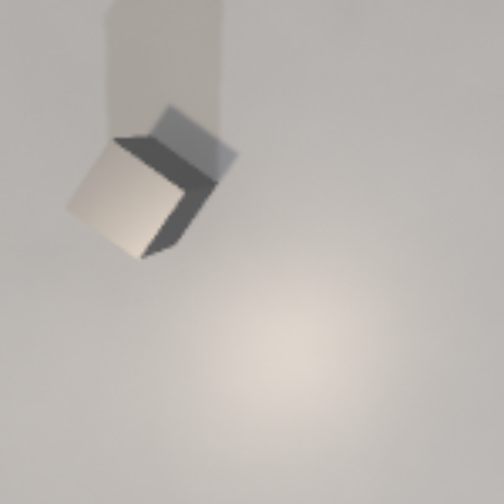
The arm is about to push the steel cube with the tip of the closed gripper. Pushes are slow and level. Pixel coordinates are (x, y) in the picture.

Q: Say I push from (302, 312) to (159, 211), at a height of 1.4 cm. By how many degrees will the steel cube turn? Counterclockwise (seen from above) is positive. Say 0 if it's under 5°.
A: 0
